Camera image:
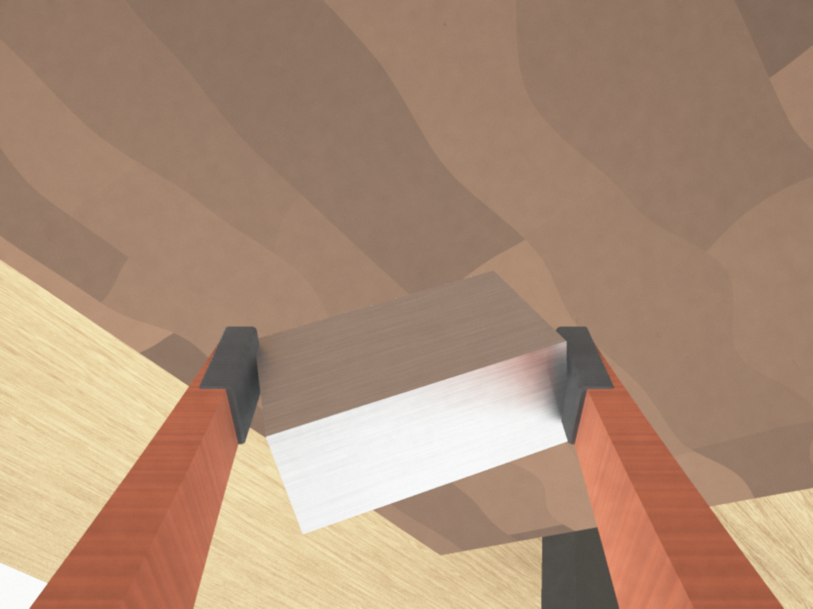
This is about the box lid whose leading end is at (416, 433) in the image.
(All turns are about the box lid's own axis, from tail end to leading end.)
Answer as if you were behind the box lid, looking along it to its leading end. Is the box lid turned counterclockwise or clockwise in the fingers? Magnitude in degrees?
17° counterclockwise
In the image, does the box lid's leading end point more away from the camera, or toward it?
away
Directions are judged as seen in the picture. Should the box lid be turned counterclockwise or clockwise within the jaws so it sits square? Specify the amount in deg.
17° clockwise
